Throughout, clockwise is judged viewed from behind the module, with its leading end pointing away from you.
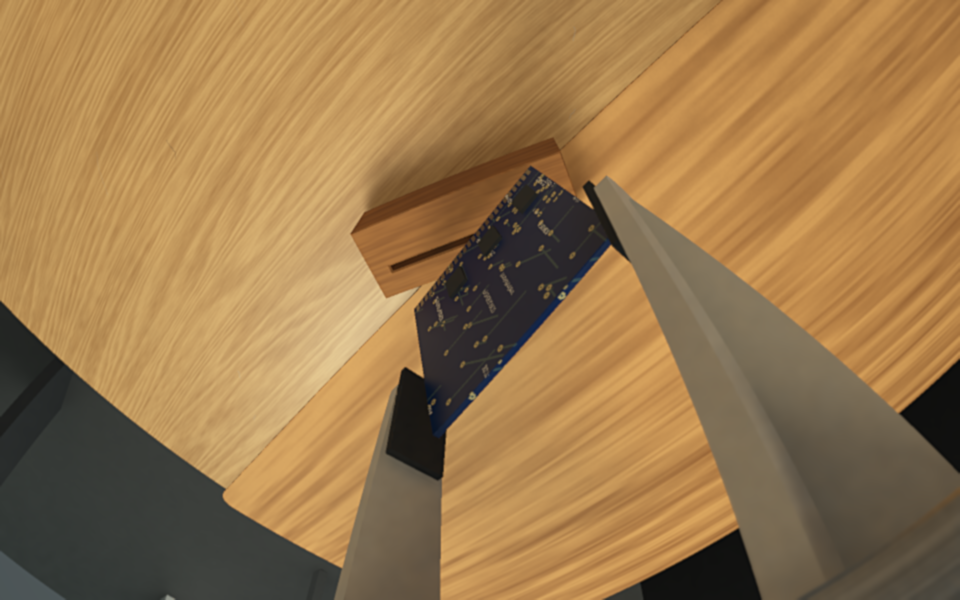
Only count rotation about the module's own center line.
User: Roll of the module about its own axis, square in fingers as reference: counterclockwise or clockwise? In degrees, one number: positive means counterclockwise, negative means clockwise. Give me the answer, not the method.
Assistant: 0
